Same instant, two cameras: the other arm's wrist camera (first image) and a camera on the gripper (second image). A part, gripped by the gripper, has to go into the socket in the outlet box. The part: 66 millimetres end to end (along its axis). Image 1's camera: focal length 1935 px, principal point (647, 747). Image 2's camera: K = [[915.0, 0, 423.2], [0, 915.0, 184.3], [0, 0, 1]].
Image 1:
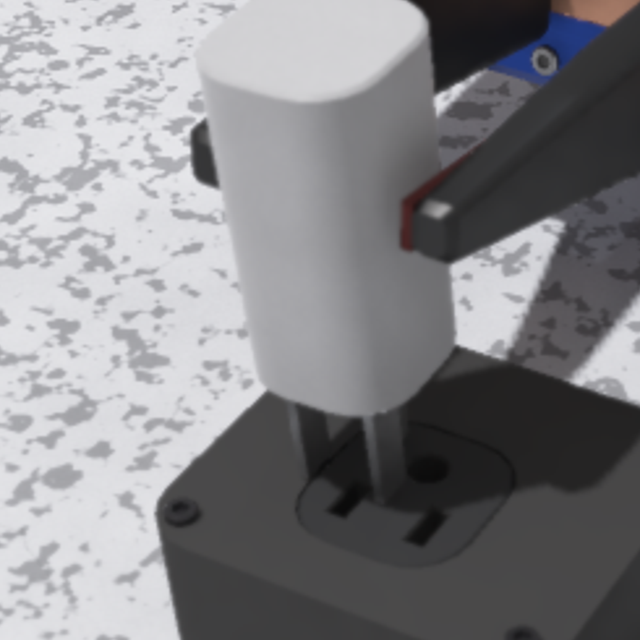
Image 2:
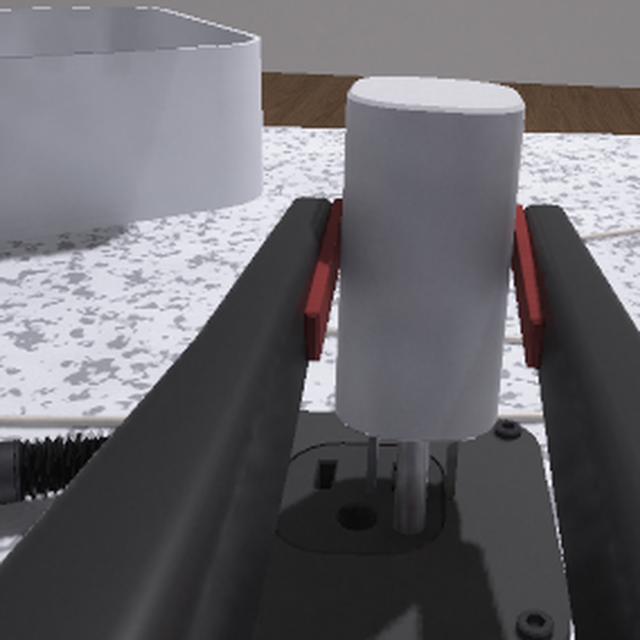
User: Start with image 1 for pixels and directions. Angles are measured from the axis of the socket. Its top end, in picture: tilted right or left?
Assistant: left
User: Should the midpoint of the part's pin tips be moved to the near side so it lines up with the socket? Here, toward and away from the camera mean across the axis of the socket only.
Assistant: Yes
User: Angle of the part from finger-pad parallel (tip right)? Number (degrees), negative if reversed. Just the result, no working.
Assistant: 2
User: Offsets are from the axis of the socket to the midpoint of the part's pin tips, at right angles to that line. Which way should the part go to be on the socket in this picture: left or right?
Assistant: right
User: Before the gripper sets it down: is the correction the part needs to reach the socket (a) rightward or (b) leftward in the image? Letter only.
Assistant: a
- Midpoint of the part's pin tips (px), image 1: (372, 458)
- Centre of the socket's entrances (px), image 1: (407, 491)
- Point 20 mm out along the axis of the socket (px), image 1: (399, 379)
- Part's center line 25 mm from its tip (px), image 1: (351, 316)
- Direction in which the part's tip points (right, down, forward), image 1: [0.00, 0.66, 0.75]
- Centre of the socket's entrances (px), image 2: (361, 493)
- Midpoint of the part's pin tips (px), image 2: (409, 505)
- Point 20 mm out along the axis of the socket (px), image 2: (362, 382)
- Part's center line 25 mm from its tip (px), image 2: (419, 359)
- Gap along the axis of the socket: 0.6 mm
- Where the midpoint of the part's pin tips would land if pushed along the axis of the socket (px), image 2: (409, 508)
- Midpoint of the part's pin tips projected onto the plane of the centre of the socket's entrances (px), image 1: (372, 461)
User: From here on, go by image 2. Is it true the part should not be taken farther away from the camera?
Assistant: No
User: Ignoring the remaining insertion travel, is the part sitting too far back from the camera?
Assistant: No.
